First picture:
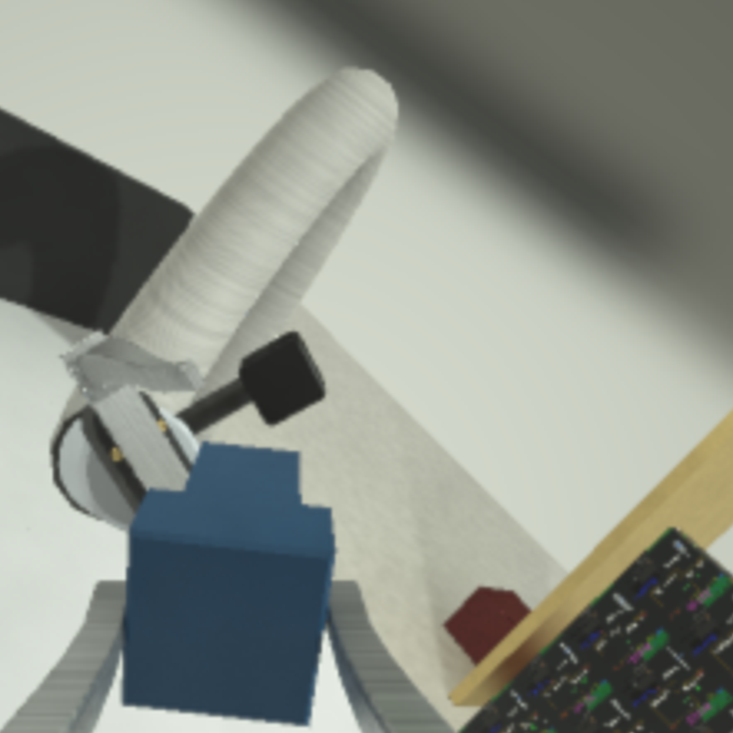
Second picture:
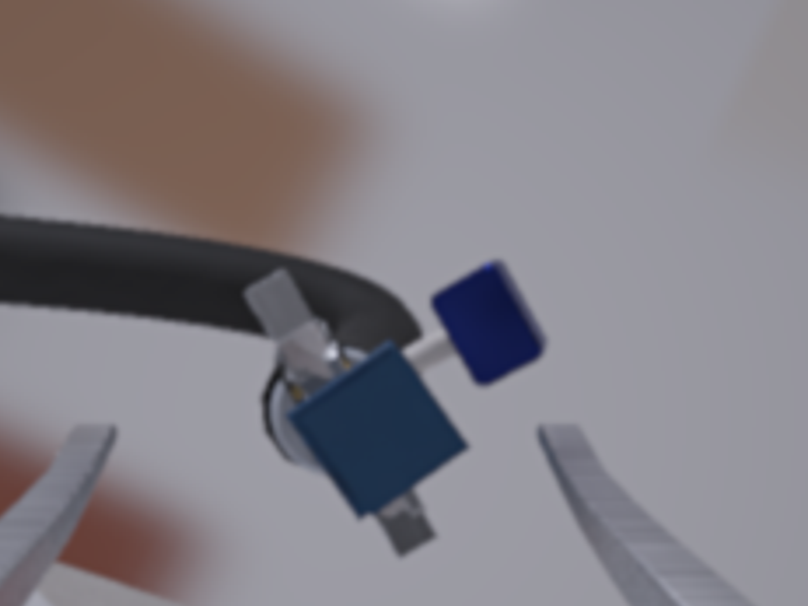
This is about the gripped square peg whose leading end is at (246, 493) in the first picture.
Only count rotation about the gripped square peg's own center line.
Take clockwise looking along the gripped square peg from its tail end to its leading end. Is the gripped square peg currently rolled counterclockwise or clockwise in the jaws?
clockwise
